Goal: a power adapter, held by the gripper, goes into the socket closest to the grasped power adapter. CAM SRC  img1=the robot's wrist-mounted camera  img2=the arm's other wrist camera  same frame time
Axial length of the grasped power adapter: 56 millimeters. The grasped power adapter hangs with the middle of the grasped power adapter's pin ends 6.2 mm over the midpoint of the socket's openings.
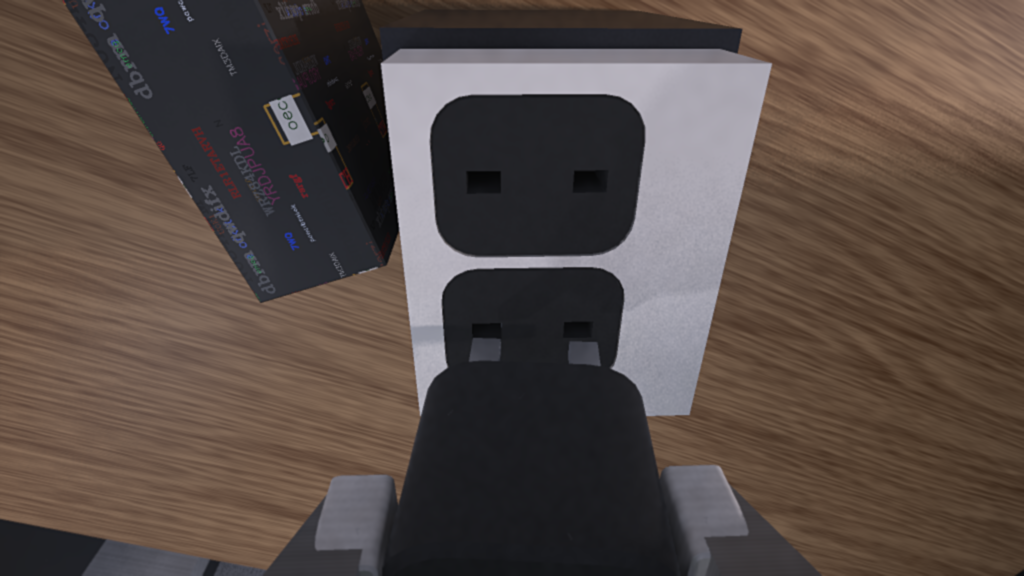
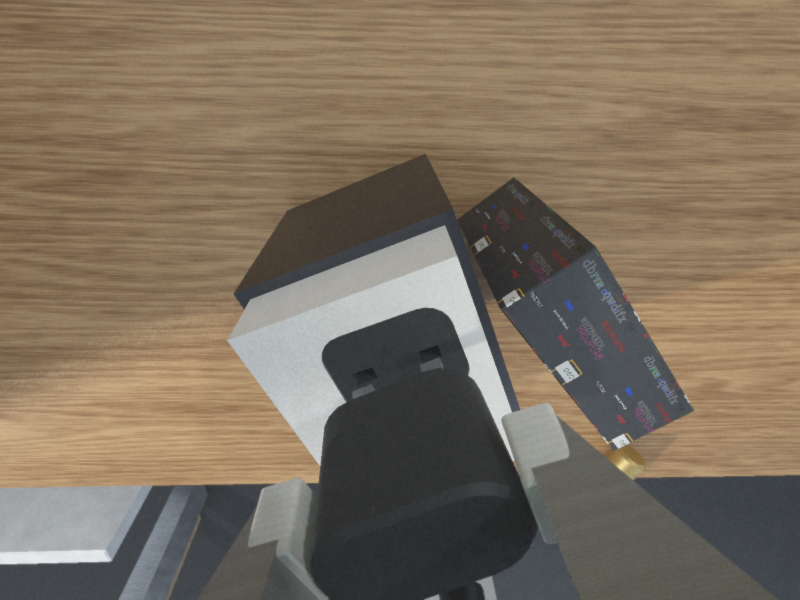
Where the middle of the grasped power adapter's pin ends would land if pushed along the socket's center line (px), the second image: (397, 365)
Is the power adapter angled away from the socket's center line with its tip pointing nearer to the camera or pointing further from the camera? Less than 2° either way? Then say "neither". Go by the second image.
Further
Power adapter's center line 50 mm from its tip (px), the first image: (530, 559)
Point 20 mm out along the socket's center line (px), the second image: (399, 411)
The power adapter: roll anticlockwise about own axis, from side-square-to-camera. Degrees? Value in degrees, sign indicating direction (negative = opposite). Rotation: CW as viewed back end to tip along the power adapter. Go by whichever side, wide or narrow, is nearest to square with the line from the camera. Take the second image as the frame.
14.3
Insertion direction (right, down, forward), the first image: [-0.04, -0.50, 0.86]
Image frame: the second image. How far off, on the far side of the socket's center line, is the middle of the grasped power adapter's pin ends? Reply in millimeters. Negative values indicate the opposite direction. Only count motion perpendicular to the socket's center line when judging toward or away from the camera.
0.2
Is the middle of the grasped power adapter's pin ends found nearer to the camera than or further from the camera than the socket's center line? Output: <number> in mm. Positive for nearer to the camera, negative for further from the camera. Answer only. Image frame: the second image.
-0.2
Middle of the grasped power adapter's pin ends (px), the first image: (534, 345)
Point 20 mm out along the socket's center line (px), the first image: (539, 385)
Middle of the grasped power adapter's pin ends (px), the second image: (397, 378)
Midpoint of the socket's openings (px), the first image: (532, 330)
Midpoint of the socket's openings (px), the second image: (396, 365)
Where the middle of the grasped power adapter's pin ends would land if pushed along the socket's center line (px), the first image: (532, 330)
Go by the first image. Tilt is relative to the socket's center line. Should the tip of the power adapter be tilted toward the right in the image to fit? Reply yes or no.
no
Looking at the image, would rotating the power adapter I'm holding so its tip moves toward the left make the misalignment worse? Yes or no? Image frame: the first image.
No
